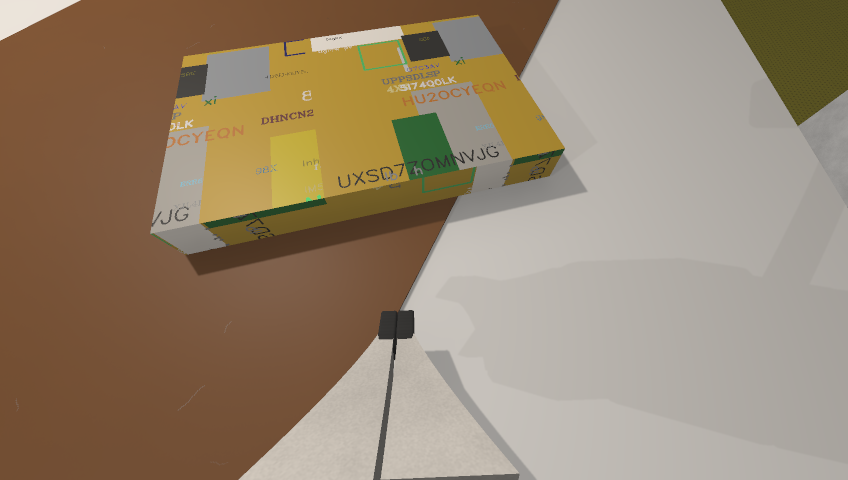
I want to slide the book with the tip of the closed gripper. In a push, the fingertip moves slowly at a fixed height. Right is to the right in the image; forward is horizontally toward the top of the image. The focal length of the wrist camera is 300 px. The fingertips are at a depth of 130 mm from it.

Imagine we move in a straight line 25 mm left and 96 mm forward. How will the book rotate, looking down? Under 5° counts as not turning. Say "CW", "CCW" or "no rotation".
no rotation

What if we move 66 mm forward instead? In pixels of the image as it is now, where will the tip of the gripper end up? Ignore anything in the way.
(403, 194)

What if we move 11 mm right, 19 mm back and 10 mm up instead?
(422, 362)
